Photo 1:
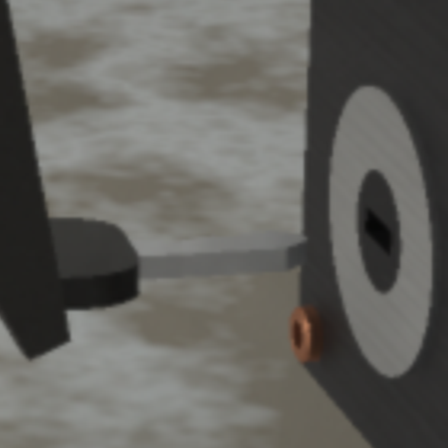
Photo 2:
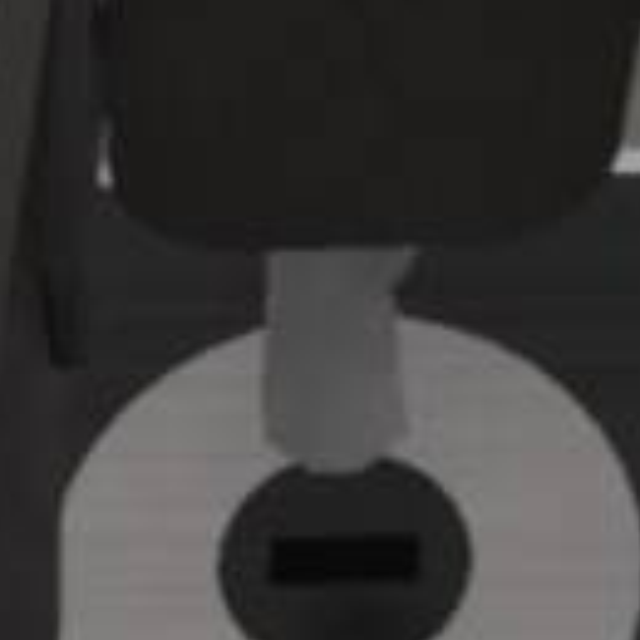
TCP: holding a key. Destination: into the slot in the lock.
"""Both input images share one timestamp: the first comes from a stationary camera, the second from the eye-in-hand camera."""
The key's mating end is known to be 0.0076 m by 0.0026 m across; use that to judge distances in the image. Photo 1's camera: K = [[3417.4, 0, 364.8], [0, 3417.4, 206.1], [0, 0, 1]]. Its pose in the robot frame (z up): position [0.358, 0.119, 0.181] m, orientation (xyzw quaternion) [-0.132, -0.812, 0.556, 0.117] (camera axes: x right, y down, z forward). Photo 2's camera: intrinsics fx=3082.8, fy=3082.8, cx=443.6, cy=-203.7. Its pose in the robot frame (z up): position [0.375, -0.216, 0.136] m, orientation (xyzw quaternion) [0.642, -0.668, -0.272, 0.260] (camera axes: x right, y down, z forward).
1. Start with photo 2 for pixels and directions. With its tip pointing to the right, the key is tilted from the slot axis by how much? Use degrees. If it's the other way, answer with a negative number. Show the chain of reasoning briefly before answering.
Tip at (334, 450)
30 mm back along its center line: (368, 66)
If it were straight, that would be at (290, 71)
The difference has a component of 77.6 px to the right
At about 22.27 px/mm, that's 77.6 / 22.27 = 3.5 mm
Its back end leans asin(3.5 / 30) = 7° that way, so its tip points to the left
So: -7

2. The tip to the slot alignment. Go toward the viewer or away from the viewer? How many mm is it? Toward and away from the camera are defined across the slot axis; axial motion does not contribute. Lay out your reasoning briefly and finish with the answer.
Photo 2: tip at (334, 450), slot at (344, 560)
Photo 1: tip at (305, 248), slot at (378, 231)
Let g be the gap along the axis, d the offset away from photo 2's camera, and s the offset to the right in photo 2
s ≈ 0.1 mm
In photo 2 it looks 5.5 mm out along the axis: 0.53 g + 0.85 d = 5.5
In photo 1 it looks 8.1 mm out along the axis: 0.94 g + 0.09 d + 0.33 s = 8.1
Solving: g = 8.5 mm, d = 1.2 mm
So: 1.2 mm toward
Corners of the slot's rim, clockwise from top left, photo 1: (366, 206), (392, 231), (391, 257), (365, 231)
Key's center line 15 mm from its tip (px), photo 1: (168, 256)
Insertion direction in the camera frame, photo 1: [0.94, -0.08, 0.34]
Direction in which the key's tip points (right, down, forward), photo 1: [0.97, -0.05, 0.23]
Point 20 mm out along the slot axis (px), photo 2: (318, 337)
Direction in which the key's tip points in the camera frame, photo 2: [-0.08, 0.72, 0.69]
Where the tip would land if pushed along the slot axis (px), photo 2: (344, 540)
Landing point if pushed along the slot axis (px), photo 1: (378, 241)
